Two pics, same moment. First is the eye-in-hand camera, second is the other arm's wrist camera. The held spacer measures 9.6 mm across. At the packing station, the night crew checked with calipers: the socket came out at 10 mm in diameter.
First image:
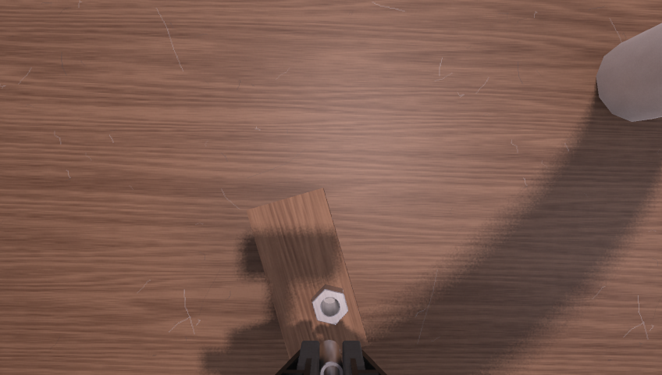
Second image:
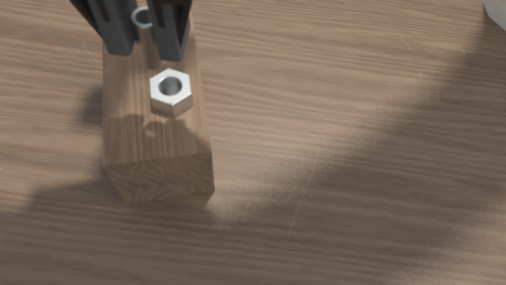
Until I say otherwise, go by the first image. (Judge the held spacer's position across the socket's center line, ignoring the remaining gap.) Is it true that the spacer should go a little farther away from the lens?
No
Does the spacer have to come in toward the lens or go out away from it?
in
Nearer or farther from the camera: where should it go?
nearer
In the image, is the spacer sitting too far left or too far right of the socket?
Left
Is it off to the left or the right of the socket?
left
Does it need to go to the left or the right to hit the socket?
right
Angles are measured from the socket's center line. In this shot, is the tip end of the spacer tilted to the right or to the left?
It's tilted to the left.
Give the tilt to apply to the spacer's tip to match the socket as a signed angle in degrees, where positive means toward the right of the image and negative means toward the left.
+3°
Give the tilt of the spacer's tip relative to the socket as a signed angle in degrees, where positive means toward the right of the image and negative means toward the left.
-3°
